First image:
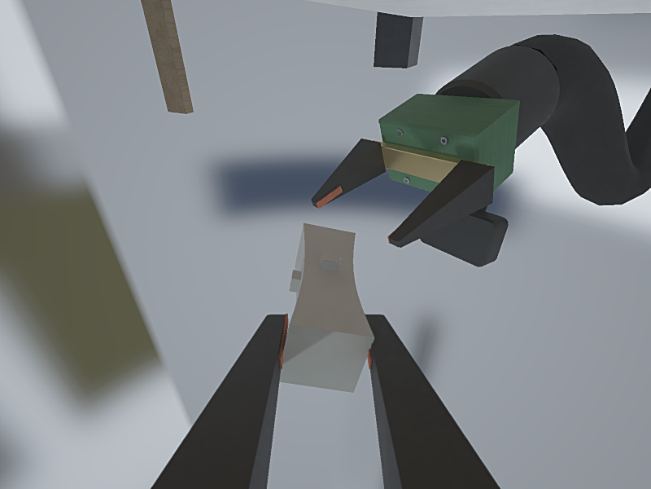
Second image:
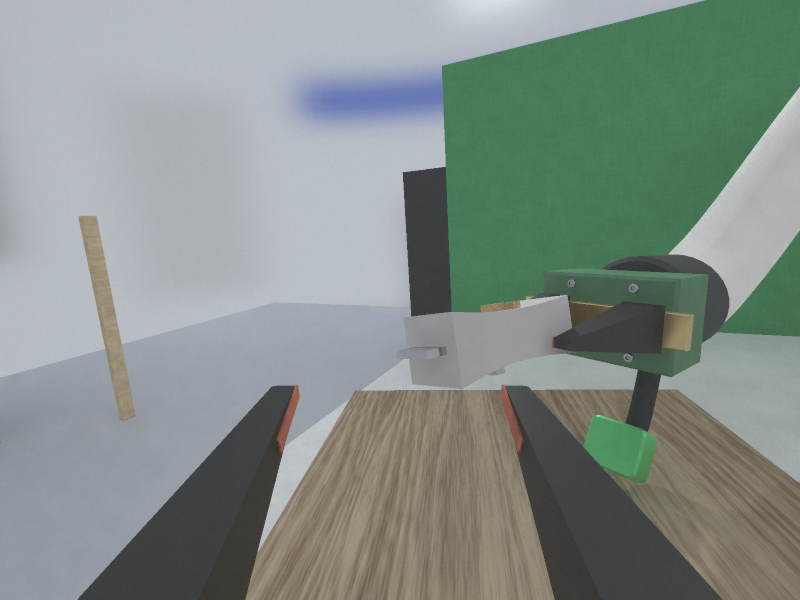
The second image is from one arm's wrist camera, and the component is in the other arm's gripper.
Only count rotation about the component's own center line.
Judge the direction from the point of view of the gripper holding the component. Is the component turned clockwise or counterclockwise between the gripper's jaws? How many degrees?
12° clockwise
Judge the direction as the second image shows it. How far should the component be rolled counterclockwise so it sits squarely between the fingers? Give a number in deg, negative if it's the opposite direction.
-12
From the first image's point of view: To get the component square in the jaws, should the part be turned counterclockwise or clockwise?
counterclockwise
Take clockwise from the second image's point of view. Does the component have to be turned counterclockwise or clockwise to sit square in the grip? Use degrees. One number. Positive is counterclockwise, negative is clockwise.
-12
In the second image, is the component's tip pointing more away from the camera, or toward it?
toward
